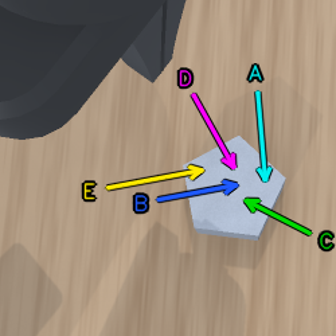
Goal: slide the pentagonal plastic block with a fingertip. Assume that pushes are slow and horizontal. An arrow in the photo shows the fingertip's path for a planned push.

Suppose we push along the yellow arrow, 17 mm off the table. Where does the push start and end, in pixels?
From [108, 187] to [201, 170]

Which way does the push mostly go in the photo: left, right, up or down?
right

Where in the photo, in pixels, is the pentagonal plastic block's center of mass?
[232, 192]

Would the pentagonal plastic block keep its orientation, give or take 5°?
No.
